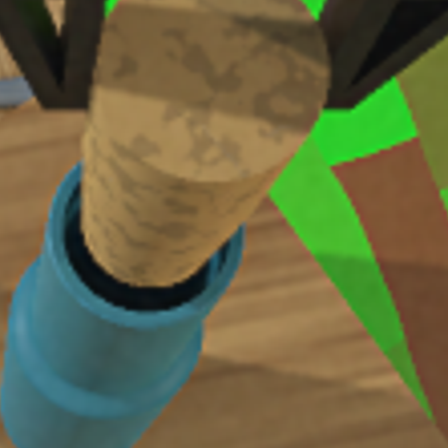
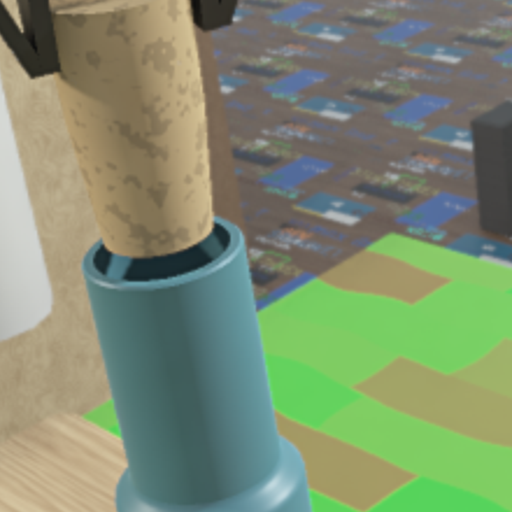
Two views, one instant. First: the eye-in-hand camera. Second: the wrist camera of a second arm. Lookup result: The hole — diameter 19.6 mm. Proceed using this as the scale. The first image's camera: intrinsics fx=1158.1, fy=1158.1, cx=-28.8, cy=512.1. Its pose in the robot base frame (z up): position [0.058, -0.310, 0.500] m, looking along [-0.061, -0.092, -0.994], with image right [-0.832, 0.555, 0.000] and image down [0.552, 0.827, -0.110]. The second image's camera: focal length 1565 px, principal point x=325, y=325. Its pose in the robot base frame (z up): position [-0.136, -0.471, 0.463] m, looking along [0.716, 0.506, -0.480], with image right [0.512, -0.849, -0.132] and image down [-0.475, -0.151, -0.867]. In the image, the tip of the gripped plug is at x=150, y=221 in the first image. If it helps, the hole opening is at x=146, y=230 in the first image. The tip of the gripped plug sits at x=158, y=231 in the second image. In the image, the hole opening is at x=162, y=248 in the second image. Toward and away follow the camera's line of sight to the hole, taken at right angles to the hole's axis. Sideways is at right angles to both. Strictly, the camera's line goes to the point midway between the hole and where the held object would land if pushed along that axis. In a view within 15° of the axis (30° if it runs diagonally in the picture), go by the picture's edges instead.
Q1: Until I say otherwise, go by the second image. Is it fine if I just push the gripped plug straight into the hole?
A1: Yes. It's lined up and straight, so push it straight in.

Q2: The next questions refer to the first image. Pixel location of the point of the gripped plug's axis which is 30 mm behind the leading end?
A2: x=200, y=96

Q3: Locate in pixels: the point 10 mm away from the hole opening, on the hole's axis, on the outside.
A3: x=160, y=198

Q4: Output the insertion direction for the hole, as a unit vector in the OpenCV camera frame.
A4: [0.00, 0.11, 0.99]

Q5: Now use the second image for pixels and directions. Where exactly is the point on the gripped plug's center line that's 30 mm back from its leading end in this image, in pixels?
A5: x=118, y=24

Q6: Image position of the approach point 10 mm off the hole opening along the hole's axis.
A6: x=148, y=183

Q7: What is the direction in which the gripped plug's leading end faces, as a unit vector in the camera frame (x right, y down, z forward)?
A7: [0.12, 0.87, 0.48]

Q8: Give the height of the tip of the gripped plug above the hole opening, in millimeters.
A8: 2.7 mm

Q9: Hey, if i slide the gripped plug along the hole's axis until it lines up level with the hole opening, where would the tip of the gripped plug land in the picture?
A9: x=161, y=248

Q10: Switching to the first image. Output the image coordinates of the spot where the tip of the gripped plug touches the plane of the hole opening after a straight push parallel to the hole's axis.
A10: x=146, y=229
